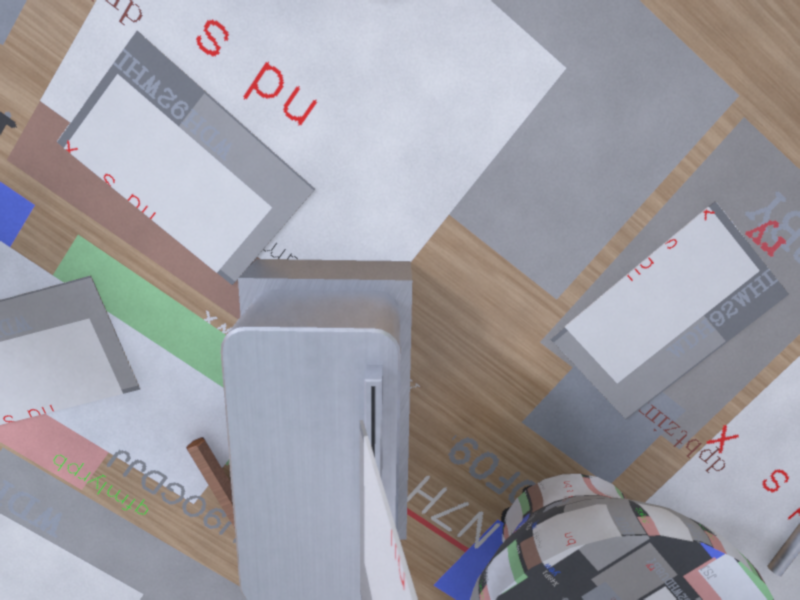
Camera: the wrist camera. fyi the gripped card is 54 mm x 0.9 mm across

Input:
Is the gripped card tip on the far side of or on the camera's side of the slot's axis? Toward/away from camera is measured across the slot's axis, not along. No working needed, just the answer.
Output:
camera's side
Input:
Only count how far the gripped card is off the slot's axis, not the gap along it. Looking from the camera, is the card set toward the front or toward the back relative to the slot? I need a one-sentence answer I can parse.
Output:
It is set toward the front.
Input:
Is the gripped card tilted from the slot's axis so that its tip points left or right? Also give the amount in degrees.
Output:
left, 12 deg
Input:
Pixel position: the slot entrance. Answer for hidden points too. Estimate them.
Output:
(373,467)
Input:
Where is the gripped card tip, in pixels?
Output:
(361,510)
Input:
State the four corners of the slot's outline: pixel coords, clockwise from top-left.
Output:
(371,389), (375,389), (374,538), (370,538)
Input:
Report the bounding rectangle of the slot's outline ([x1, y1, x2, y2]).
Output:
[370, 389, 375, 538]
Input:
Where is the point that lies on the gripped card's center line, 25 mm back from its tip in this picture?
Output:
(377,580)
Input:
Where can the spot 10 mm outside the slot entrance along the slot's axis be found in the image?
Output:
(371,487)
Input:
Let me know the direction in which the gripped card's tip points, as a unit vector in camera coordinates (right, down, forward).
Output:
[-0.21, -0.30, 0.93]
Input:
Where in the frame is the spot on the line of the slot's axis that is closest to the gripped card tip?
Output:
(369,517)
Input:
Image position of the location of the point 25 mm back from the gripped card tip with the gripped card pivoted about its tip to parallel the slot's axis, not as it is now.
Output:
(354,581)
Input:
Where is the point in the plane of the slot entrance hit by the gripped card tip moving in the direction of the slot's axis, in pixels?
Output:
(365,460)
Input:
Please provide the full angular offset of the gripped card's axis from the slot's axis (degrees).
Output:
12 deg
